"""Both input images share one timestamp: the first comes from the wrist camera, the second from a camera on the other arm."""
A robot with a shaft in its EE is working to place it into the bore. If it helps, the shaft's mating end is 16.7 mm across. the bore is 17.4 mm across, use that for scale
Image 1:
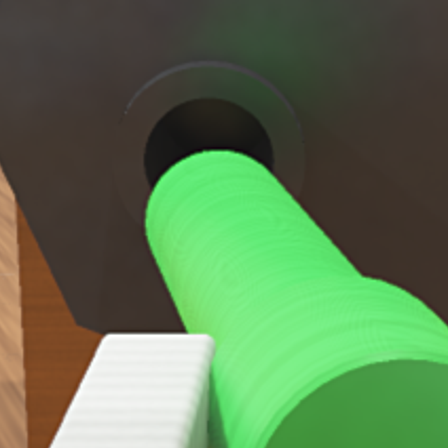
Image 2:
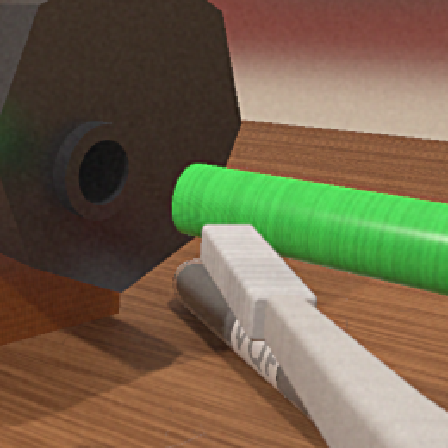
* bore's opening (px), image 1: [209, 162]
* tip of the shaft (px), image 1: [217, 221]
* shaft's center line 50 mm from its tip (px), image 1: [294, 341]
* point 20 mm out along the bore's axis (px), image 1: [204, 194]
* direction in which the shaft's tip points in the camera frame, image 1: [-0.22, -0.27, 0.94]
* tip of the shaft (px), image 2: [192, 199]
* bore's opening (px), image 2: [104, 172]
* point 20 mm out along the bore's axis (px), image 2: [159, 187]
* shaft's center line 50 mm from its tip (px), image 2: [417, 244]
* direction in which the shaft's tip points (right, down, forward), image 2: [-0.71, -0.19, 0.67]
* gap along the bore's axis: 29 mm
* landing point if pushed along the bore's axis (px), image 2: [109, 176]
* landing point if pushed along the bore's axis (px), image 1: [222, 170]
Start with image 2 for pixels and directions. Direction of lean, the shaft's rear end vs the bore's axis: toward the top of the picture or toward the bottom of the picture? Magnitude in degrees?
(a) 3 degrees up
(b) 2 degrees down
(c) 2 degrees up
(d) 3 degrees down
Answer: a
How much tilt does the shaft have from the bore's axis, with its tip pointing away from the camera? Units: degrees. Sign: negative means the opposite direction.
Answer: -9
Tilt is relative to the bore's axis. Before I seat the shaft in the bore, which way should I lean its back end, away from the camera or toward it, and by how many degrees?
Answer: Toward the camera, by 9 degrees.
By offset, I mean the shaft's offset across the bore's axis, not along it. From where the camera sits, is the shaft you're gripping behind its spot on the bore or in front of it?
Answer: Behind
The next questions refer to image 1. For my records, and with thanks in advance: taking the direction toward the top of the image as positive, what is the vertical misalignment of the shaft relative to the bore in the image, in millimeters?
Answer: -1 mm
